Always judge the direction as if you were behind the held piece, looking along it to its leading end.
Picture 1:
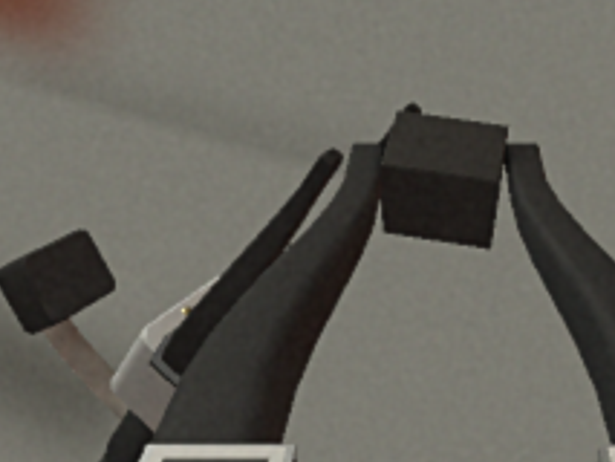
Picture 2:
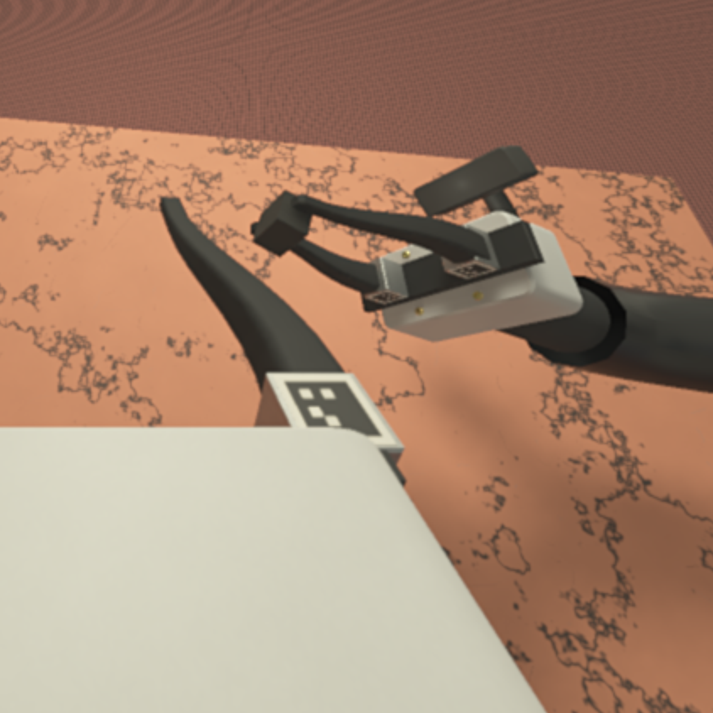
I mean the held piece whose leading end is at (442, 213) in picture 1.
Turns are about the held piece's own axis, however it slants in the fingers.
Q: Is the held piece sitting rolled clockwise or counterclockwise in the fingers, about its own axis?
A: Clockwise
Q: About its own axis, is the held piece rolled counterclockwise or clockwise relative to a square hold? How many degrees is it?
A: Clockwise, 10°
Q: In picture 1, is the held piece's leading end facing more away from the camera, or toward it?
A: Away
